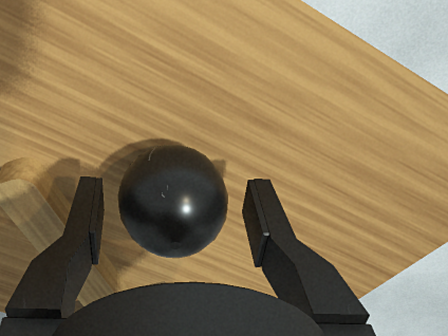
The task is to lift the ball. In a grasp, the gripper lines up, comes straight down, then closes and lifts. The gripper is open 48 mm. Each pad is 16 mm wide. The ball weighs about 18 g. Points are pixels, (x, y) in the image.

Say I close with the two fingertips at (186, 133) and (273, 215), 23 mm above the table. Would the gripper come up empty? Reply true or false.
true
